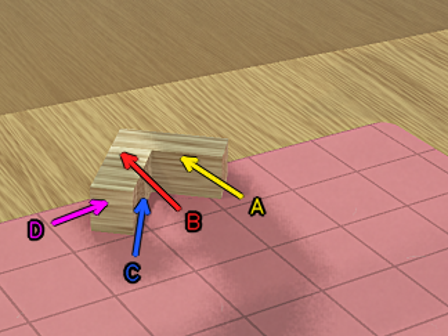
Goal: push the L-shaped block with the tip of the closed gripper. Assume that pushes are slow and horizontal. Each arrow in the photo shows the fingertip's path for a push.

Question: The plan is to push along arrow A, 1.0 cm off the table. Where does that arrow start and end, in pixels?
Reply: From (241, 196) to (183, 158)

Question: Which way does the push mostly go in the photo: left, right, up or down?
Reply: left

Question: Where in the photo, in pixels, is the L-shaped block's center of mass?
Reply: (149, 174)

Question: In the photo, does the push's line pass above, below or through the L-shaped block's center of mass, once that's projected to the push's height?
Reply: Above it

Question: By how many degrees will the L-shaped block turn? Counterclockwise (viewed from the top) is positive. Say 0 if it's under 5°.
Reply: 47
